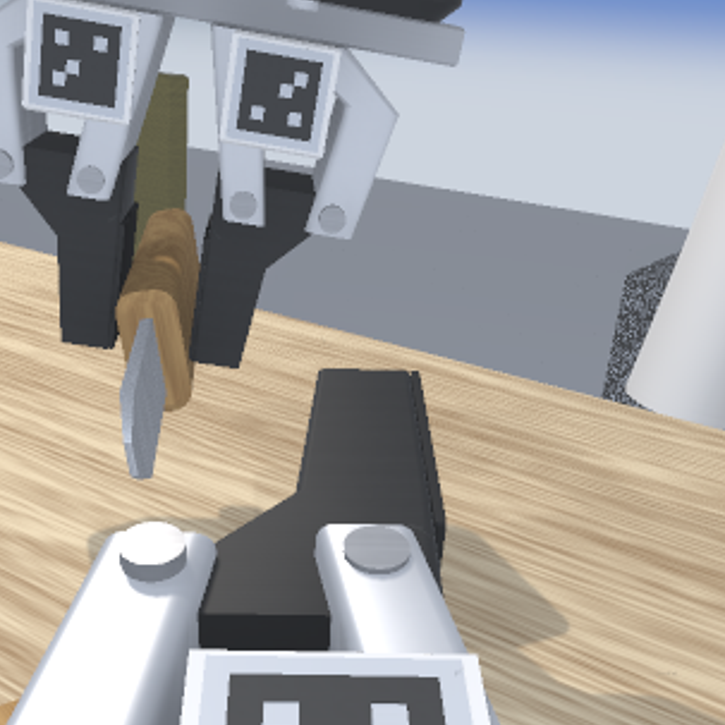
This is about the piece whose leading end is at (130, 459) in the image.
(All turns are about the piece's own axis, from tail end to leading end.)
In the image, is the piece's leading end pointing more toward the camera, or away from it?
Toward
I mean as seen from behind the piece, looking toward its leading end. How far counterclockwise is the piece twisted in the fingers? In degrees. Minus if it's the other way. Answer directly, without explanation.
-16
